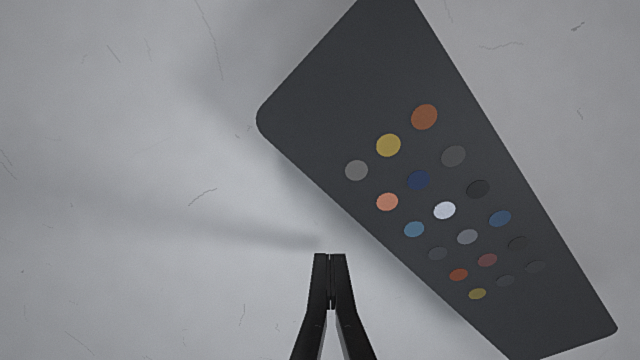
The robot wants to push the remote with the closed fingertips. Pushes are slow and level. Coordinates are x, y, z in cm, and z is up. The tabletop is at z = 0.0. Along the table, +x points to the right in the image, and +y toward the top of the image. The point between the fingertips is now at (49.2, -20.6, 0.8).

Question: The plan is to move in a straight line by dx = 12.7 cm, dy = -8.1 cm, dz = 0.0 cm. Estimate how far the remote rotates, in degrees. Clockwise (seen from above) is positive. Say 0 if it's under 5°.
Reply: 0
